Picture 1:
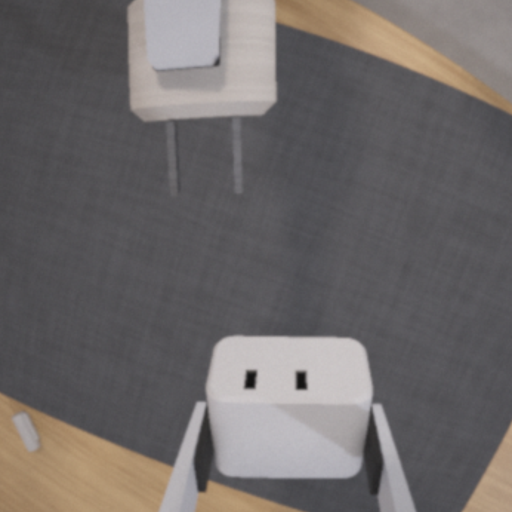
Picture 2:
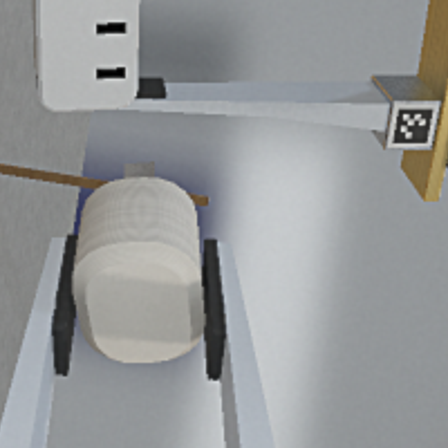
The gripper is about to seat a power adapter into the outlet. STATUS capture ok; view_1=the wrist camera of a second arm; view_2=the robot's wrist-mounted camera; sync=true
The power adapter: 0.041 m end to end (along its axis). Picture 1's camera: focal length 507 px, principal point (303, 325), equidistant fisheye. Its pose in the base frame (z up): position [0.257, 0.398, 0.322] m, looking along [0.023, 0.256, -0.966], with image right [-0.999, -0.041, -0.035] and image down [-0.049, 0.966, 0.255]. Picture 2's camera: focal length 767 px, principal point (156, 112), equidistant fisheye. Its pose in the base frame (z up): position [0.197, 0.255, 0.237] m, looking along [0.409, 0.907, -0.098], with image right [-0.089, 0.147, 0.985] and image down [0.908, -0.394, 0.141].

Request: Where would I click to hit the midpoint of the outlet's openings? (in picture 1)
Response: (275, 379)
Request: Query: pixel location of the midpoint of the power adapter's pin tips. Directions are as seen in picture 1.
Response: (206, 192)
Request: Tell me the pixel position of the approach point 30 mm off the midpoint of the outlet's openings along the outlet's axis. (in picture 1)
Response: (275, 273)
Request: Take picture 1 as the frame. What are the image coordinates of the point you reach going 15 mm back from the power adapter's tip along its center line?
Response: (203, 119)
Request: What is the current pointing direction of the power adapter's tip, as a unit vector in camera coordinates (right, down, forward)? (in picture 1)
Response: [0.01, 0.92, 0.40]
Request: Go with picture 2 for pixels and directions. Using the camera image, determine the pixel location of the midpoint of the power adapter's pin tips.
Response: (143, 190)
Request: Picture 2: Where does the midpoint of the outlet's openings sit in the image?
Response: (111, 51)
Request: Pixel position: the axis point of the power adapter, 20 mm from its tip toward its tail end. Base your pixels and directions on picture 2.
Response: (141, 245)
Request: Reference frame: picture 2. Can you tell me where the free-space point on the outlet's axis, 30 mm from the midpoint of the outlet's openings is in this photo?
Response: (128, 96)
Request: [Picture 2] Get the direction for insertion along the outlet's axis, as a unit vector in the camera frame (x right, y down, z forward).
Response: [-0.18, -0.42, 0.89]
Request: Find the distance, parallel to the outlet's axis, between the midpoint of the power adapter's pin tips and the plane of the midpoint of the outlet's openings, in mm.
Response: 48.7 mm
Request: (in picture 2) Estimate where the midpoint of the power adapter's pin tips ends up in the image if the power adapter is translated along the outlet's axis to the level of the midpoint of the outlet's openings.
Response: (112, 98)
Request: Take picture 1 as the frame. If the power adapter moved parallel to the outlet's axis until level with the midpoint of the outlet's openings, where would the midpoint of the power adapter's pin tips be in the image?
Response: (220, 380)
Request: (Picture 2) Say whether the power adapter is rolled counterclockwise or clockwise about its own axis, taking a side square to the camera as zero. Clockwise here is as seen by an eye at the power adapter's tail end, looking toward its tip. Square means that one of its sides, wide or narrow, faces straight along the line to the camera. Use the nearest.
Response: Counterclockwise
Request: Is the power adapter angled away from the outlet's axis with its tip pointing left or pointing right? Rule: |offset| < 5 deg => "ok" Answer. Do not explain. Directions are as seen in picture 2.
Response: Right
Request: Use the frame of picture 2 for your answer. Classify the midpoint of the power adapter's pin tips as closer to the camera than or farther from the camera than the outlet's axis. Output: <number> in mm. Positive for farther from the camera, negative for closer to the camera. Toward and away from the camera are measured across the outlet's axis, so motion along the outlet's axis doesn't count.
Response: 13.4
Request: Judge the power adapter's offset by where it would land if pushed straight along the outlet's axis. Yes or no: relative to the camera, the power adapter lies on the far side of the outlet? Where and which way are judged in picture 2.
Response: Yes
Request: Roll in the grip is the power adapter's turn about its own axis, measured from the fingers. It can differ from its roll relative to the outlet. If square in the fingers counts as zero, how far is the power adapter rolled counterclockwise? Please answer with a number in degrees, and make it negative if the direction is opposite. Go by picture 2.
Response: 8
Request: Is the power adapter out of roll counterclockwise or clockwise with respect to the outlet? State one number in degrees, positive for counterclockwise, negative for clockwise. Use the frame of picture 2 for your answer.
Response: 8
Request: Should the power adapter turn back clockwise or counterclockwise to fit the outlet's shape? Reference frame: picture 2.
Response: clockwise
